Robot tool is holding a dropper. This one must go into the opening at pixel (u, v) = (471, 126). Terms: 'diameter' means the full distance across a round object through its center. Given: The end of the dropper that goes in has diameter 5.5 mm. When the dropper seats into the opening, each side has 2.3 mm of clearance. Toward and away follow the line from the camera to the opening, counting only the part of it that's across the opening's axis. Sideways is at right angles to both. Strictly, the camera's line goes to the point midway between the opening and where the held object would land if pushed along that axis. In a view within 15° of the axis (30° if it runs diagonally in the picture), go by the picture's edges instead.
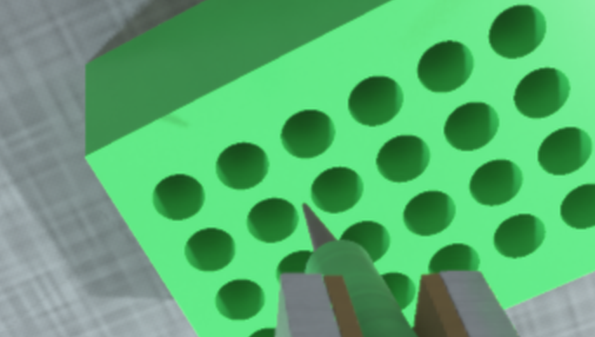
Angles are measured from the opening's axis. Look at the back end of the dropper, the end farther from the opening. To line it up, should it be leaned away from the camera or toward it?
Away
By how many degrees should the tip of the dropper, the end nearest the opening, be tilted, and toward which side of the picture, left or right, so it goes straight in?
5° to the right
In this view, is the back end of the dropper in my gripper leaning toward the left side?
No
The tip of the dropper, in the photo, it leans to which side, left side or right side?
left
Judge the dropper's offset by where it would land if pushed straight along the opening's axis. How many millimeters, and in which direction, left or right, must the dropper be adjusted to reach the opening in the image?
31.4 mm, right
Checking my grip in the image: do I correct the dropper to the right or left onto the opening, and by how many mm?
Right, 31.4 mm
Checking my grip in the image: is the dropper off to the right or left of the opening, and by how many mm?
Left, 31.4 mm
